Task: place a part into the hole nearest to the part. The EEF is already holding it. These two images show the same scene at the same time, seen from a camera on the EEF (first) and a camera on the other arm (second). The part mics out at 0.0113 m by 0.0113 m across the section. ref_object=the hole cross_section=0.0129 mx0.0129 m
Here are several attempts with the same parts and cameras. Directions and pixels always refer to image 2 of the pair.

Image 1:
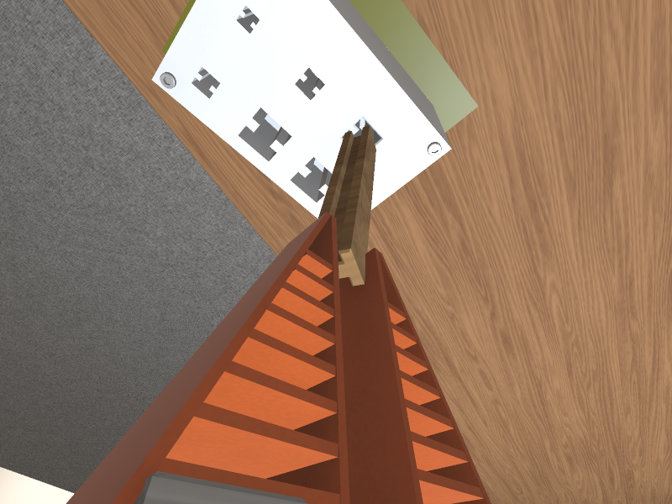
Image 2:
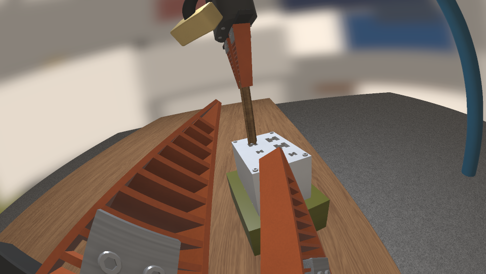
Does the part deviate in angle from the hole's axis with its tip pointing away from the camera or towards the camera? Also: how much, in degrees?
Away, 3°
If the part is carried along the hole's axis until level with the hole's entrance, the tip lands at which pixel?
[252, 144]

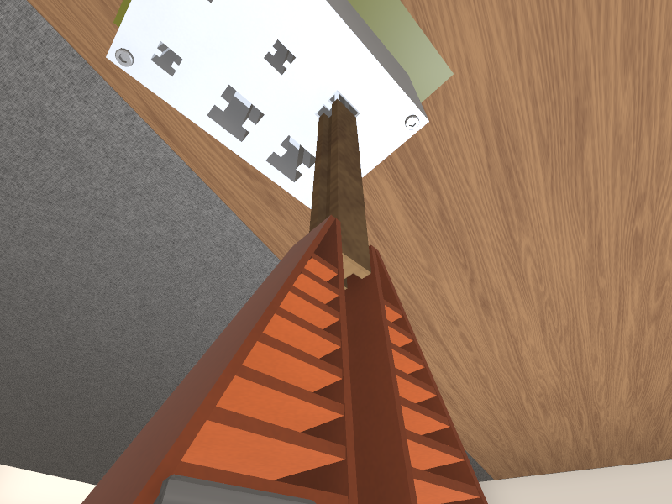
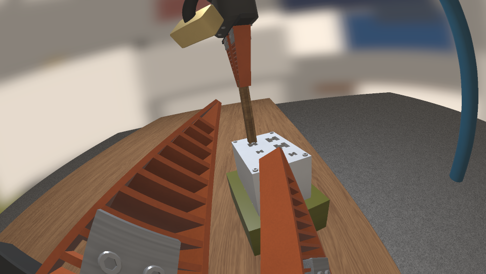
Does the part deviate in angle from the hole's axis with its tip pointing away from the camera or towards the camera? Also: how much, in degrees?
0°
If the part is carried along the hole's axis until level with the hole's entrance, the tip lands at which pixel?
[252, 144]

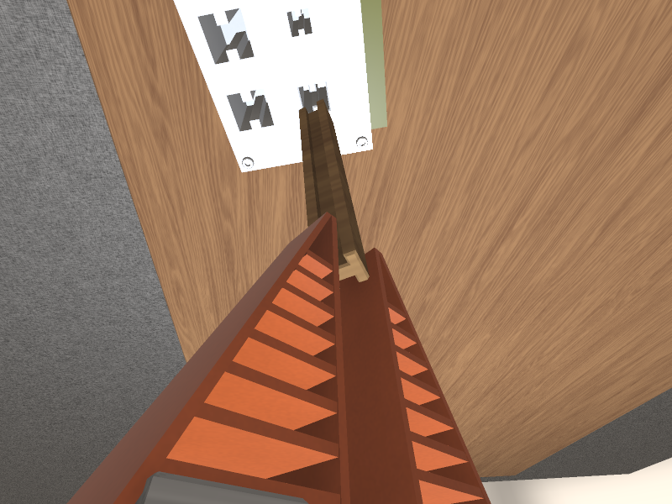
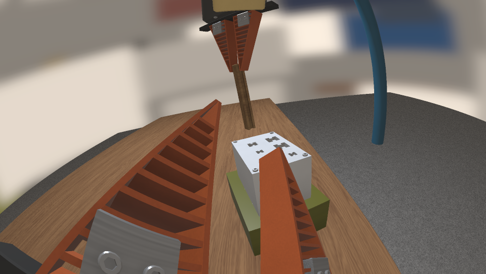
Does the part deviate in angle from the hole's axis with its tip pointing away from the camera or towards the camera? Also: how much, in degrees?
Towards, 1°
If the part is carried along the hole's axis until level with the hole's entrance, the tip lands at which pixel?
[252, 144]
